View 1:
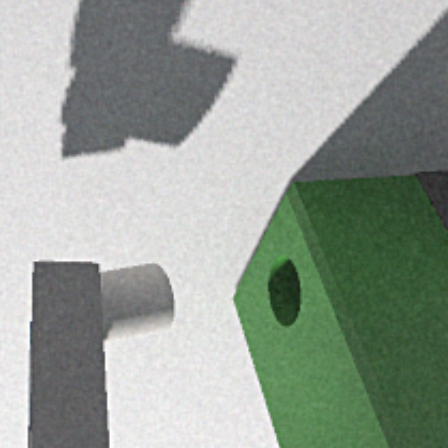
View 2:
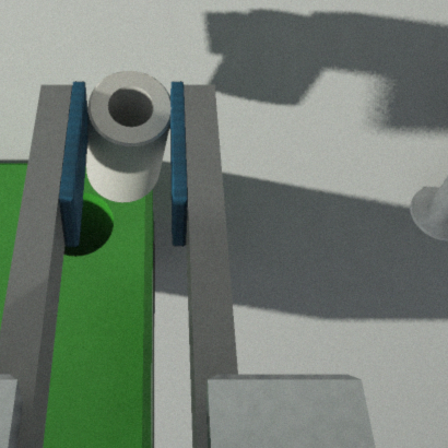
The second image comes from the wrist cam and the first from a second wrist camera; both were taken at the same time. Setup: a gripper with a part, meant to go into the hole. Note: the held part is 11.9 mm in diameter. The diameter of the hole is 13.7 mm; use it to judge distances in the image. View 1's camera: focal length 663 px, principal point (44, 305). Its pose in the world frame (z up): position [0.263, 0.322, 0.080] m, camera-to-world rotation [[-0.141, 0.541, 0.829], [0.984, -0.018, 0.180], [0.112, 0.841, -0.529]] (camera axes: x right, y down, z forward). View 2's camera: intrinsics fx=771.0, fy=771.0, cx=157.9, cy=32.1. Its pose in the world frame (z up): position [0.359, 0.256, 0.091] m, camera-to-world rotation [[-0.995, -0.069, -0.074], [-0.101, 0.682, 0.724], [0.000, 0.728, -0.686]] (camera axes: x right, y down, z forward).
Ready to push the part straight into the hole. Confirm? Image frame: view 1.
Not yet. Swing the part's back end 6° toward the top of the picture and 10° further from the camera, pivoting on its tip. Move the part 11 mm further from the camera. Then guide it straight in.
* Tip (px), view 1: (158, 297)
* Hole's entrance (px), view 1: (283, 291)
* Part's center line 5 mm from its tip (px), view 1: (131, 302)
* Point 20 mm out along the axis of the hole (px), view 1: (182, 298)
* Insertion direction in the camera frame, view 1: [0.99, -0.07, 0.09]
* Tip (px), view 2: (123, 167)
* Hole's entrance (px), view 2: (78, 223)
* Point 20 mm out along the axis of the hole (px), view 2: (69, 165)
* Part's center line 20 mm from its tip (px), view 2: (130, 110)
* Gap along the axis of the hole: 28 mm
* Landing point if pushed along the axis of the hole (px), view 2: (128, 249)
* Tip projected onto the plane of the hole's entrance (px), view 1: (312, 285)
